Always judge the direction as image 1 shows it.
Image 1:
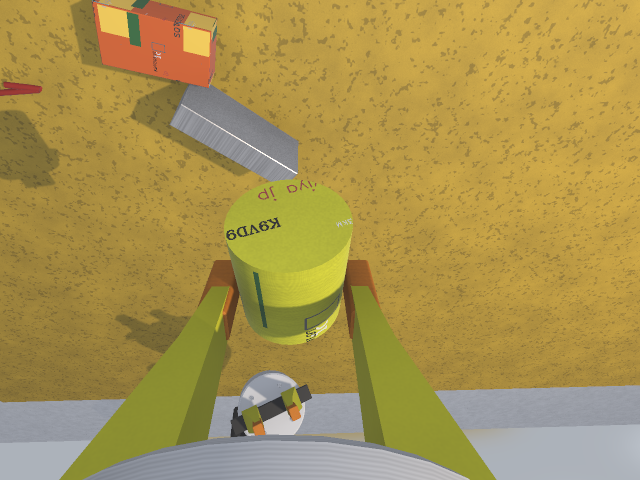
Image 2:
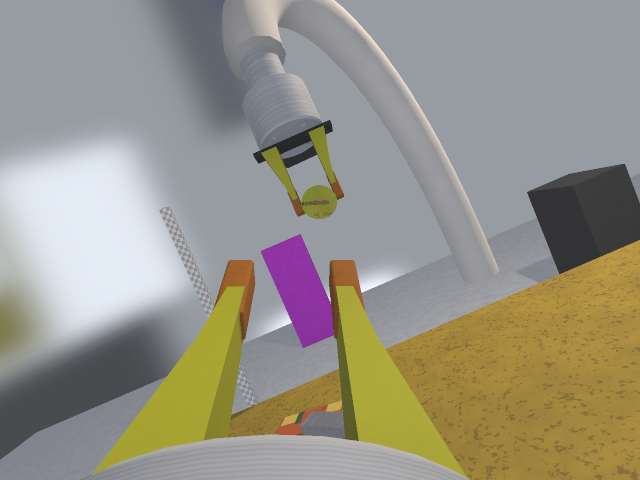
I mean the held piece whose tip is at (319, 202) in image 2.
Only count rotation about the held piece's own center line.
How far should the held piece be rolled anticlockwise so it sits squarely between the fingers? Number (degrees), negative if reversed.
-20.4

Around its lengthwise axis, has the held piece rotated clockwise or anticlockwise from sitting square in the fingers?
anticlockwise
